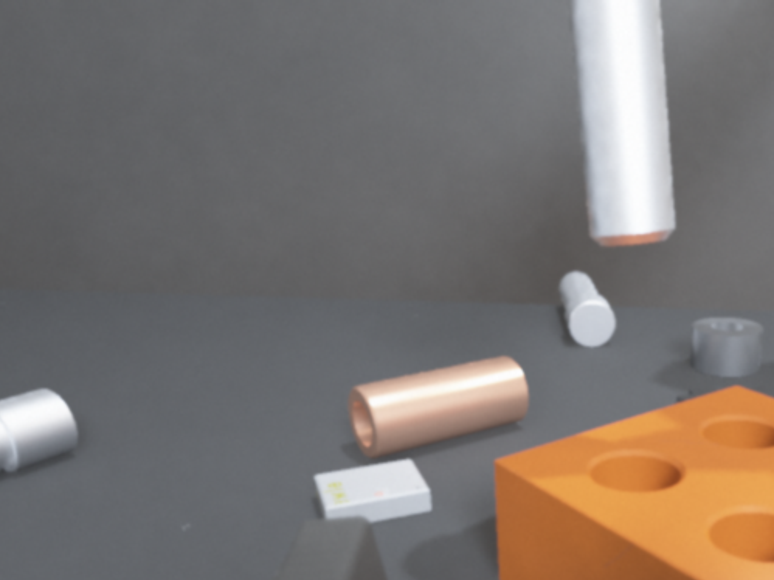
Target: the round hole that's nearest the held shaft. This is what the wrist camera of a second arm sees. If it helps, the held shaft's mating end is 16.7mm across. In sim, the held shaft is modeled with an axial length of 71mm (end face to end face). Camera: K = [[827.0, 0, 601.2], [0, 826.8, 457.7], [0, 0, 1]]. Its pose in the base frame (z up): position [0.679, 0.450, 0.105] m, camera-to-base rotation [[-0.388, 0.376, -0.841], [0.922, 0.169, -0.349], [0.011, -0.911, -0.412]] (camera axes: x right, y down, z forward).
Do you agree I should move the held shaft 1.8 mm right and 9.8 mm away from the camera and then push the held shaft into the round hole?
Not yet. That move goes the wrong way. Tilt the held shaft's top 6 degrees right and 8 degrees toward the camera, pivoting on its lower end. Shift the held shaft 1.8 mm right and 9.8 mm toward the camera. Then push it straight in.
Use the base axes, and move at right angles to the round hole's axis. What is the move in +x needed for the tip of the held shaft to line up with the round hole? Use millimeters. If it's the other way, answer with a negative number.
8.6
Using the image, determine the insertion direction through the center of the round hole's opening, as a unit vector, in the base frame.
[0.00, 0.00, -1.00]
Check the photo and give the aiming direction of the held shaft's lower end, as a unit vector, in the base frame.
[0.08, 0.15, -0.98]
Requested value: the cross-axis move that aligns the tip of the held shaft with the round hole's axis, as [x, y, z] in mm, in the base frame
[8.6, 5.1, 0.0]
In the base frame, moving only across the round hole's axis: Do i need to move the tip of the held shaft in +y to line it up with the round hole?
yes
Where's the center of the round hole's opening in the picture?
(635, 469)
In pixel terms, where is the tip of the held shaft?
(633, 242)
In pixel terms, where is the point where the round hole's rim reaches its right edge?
(681, 471)
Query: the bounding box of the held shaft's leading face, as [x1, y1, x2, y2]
[601, 239, 665, 246]
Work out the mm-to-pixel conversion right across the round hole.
4.8
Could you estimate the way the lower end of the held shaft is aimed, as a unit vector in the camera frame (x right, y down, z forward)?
[0.10, 0.95, 0.28]
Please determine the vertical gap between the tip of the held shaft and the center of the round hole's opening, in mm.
45.0 mm
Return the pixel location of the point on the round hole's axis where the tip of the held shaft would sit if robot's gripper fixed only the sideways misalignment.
(642, 251)
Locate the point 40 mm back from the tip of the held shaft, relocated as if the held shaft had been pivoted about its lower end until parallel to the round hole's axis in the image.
(639, 13)
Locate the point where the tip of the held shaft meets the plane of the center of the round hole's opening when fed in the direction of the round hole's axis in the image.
(627, 450)
